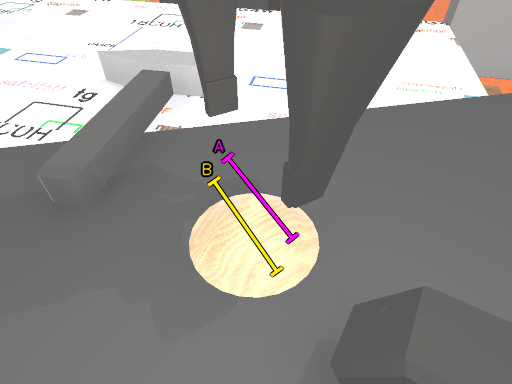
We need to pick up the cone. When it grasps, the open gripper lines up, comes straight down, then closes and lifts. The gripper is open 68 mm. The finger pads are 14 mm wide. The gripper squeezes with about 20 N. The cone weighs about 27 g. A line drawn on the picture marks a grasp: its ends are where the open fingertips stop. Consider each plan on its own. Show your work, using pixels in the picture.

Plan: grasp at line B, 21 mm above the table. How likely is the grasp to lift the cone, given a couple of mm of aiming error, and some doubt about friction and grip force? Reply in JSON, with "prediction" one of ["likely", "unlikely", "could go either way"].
Open fingertips: (214, 181) and (276, 271)
Way in: clear.
The fingers overlap it by 9 mm from their tips.
They meet a corner or a slope.
That's too steep for friction to hold.
Answer: {"prediction": "unlikely"}

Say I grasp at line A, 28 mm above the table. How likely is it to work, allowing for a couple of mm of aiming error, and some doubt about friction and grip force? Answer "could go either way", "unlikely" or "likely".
Open fingertips: (227, 157) and (292, 238)
Way in: clear.
The fingers overlap it by 2 mm from their tips.
They meet a corner or a slope.
That's too steep for friction to hold.
Answer: unlikely
